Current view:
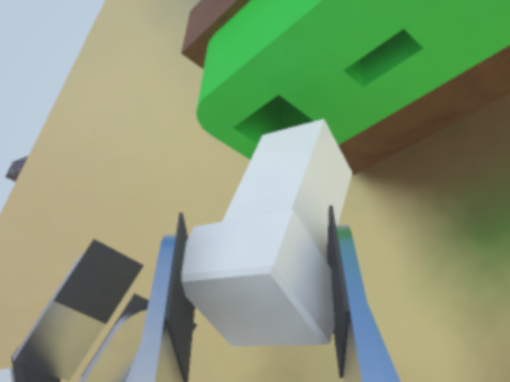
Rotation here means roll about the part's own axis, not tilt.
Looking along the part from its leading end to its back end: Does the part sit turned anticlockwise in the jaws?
no
